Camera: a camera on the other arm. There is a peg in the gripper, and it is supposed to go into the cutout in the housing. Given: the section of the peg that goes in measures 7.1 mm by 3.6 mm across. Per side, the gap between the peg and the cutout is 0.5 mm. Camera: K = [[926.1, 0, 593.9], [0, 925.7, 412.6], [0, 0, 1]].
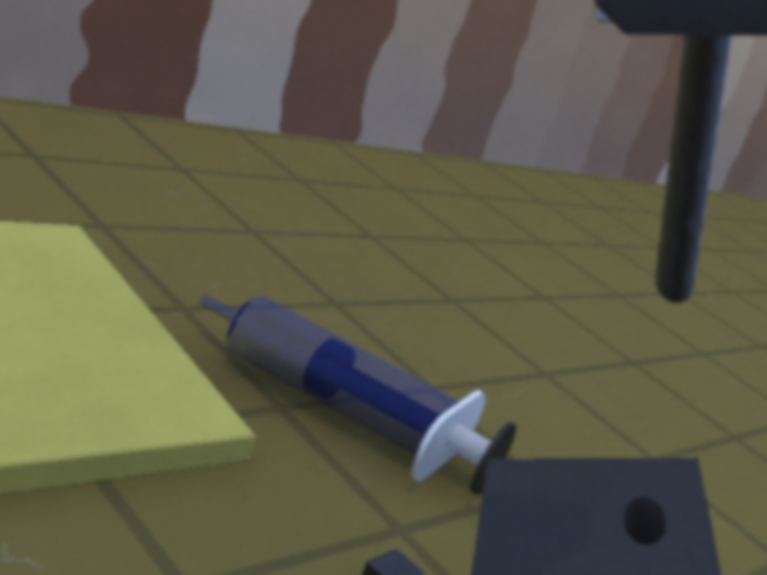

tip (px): (674, 280)
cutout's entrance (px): (644, 520)
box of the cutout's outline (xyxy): [623, 497, 666, 544]
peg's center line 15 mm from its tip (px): (696, 120)
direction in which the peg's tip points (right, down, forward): [-0.06, 0.75, 0.66]
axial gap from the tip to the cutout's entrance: 27 mm
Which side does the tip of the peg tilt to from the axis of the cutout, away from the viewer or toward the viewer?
away
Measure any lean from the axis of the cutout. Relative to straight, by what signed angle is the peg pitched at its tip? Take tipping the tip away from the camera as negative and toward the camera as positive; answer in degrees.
-10°
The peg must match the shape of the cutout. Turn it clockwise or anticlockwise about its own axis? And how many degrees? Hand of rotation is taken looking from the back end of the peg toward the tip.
2° anticlockwise
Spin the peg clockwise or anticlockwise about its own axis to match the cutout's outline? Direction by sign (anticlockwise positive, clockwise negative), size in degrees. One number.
2
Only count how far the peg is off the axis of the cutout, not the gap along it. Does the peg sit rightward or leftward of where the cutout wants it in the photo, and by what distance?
Rightward, 2 mm
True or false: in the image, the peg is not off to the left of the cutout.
True
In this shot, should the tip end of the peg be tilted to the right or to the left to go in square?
It should be tilted to the right.
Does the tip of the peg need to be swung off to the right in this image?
Yes.
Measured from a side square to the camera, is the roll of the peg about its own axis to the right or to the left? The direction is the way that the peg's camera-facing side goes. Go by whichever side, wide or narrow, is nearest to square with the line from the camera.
right
